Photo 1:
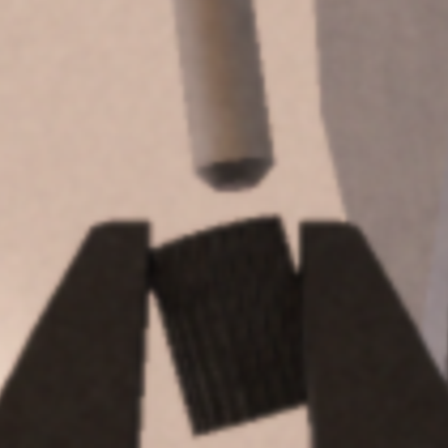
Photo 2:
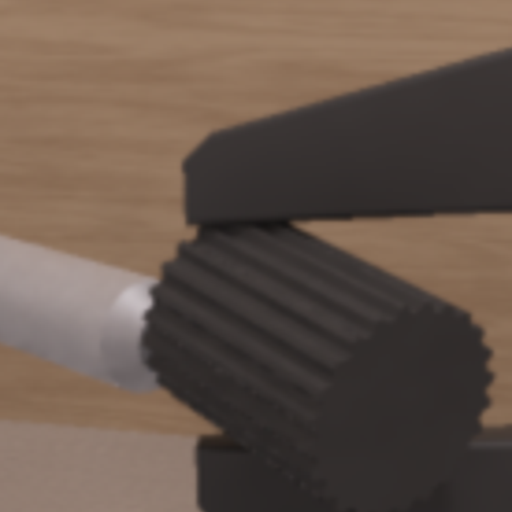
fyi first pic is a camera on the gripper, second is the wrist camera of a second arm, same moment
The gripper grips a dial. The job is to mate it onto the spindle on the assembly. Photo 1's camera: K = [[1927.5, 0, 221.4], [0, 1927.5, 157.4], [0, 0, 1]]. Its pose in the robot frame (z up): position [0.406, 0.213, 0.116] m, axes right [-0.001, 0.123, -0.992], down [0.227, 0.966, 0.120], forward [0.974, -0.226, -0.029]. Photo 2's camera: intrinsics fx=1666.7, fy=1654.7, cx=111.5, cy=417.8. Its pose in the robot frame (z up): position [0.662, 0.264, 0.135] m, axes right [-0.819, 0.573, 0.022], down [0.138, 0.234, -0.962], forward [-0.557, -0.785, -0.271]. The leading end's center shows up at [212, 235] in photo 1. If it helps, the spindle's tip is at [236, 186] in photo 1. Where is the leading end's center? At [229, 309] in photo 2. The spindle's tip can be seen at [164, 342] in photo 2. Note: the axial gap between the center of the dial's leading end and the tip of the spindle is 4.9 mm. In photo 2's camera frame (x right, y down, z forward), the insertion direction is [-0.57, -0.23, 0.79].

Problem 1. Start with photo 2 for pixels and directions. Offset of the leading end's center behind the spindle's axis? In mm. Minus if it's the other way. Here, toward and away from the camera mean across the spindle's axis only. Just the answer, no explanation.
0.6
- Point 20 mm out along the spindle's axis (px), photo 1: [262, 387]
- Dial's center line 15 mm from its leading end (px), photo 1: [254, 384]
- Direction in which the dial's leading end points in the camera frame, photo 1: [-0.27, -0.95, 0.16]
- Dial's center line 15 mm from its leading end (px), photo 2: [369, 392]
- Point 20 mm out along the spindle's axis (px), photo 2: [362, 407]
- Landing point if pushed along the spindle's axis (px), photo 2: [185, 297]
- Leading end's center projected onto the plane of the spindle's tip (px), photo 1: [206, 186]

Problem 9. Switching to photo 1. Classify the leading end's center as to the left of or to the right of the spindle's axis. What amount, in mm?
Left, 3.0 mm

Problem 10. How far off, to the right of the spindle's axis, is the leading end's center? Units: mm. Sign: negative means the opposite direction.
-3.0

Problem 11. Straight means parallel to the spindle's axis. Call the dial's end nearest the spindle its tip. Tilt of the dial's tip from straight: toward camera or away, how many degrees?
Toward, 3.8°

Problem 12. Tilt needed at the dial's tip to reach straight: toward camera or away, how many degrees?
Away, 3.8°
